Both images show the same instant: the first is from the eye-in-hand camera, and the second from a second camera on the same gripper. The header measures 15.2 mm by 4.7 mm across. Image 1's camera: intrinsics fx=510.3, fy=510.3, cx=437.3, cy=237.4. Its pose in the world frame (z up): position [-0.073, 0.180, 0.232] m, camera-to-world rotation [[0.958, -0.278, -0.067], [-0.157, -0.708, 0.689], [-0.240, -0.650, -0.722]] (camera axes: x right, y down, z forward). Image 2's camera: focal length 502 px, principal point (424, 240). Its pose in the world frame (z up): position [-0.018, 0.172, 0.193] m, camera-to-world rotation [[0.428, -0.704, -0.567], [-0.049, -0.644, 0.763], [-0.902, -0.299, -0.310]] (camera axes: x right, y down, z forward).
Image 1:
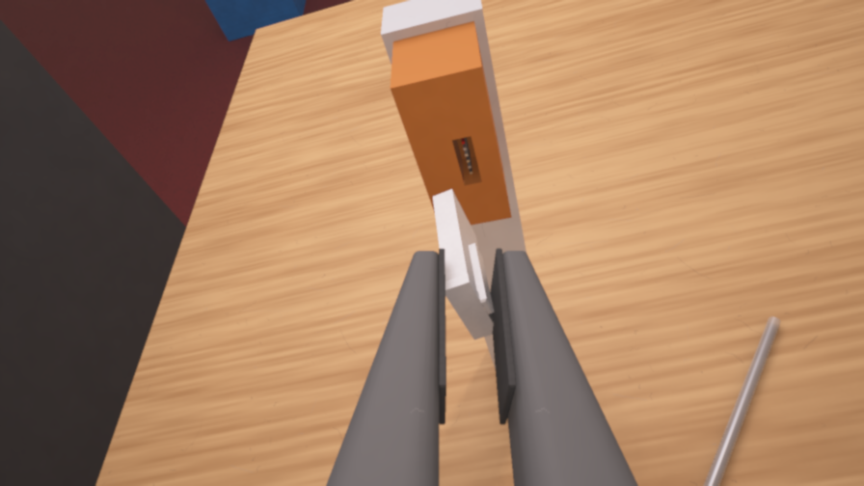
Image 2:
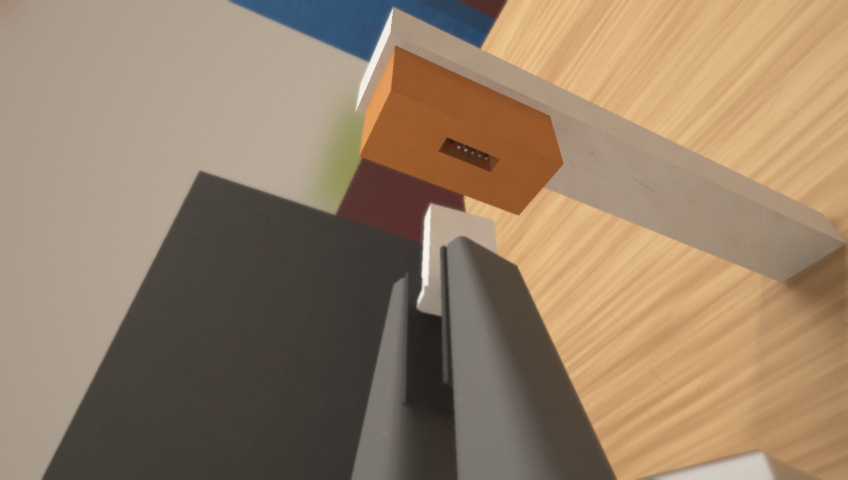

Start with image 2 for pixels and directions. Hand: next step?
Tilt the gripped wire connector's tail end 6° farther from the camera, pivoting on its tip. Turn it 9° clockwise, as seen from its tail end. Shift the gripped wire connector 3.5 mm right and 2.4 mm closer to the camera. Then push it straight in.
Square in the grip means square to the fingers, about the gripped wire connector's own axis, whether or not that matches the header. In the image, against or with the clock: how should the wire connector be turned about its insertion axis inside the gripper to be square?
with the clock
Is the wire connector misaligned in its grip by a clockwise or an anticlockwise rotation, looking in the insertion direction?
Anticlockwise
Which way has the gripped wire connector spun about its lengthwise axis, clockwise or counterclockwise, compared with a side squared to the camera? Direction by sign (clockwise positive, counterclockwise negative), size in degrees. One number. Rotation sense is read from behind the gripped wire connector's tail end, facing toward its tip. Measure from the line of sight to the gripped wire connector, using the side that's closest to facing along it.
+21
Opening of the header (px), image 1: (467, 162)
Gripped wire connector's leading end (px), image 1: (454, 215)
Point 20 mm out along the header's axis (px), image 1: (473, 218)
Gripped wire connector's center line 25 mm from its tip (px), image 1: (469, 301)
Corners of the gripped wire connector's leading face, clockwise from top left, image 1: (432, 195), (451, 188), (475, 234), (457, 240)
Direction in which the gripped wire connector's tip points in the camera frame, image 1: [-0.09, -0.68, 0.73]
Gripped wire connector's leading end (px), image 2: (459, 218)
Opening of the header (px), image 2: (469, 155)
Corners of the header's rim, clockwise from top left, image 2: (447, 137), (500, 159), (490, 172), (438, 151)
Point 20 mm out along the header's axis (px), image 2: (474, 210)
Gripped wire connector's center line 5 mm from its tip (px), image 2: (459, 232)
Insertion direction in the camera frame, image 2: [0.01, -0.73, 0.68]
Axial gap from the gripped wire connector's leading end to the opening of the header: 19.7 mm
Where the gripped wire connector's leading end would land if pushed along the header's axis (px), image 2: (456, 163)
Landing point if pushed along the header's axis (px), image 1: (451, 160)
